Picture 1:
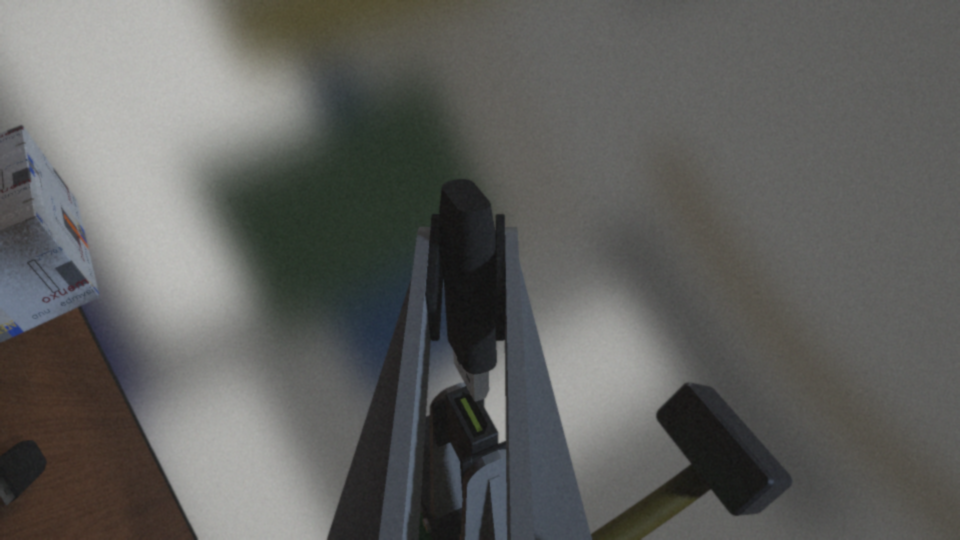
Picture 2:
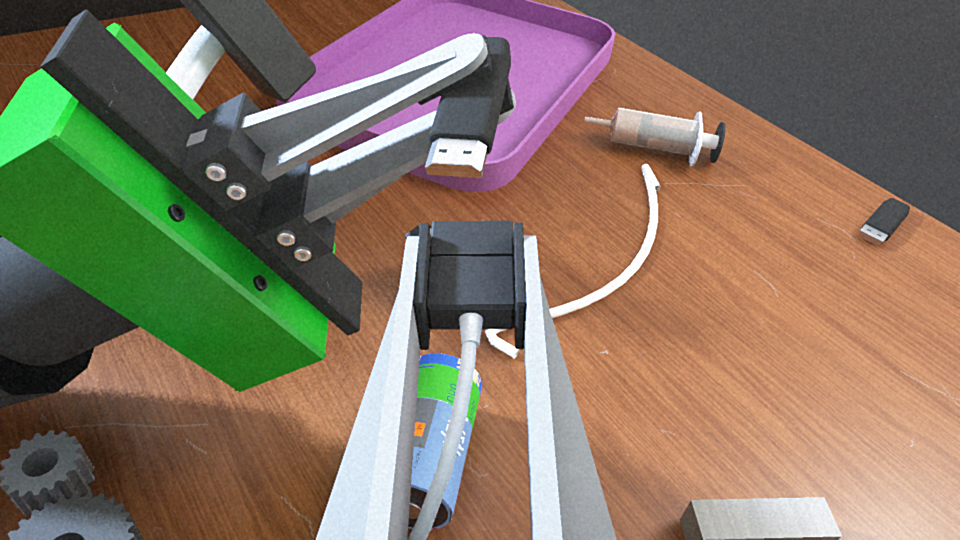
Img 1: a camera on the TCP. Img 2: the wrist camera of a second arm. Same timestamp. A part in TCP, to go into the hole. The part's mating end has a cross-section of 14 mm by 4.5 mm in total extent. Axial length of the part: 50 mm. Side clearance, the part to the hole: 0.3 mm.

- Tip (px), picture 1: (472, 380)
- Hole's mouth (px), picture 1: (471, 412)
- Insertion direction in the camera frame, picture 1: [0.01, 0.71, 0.71]
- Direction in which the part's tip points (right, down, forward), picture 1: [0.02, 0.82, 0.57]
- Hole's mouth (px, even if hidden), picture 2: (472, 232)
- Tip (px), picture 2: (452, 170)
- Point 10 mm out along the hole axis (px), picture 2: (473, 201)
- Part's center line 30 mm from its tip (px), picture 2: (473, 91)
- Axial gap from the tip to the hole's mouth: 22.4 mm
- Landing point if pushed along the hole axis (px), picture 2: (449, 237)
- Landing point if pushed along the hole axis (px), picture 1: (474, 430)
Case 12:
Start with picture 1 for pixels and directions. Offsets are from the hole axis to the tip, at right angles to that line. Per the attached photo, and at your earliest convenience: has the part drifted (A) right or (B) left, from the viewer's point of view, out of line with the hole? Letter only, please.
A
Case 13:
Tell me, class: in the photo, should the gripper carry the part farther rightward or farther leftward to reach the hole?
It should carry it farther leftward.
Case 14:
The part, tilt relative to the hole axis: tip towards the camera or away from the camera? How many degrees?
Towards, 10°
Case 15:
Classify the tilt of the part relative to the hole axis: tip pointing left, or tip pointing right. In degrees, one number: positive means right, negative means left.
0
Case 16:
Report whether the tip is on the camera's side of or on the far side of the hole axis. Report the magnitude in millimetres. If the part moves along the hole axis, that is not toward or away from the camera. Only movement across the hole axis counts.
Camera's side, 5.5 mm
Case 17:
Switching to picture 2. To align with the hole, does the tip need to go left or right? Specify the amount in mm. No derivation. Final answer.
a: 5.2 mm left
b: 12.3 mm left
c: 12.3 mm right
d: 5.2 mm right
d
